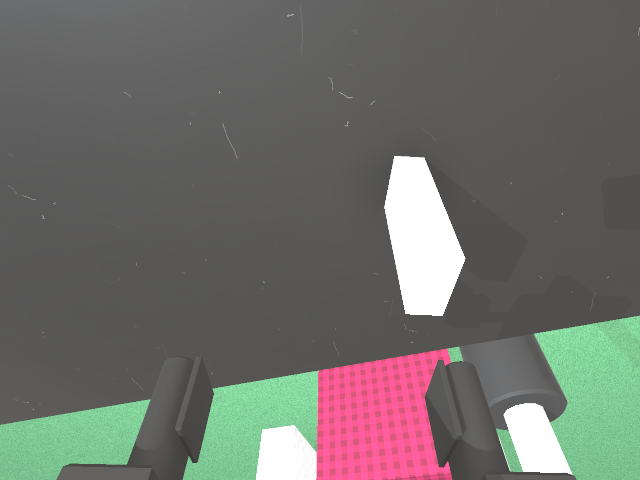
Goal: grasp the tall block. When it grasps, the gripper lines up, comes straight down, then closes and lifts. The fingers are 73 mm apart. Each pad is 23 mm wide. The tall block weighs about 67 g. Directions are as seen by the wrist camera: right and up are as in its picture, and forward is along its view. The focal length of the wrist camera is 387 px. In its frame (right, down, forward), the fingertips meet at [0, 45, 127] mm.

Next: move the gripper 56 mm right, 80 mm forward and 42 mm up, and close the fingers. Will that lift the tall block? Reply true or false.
true
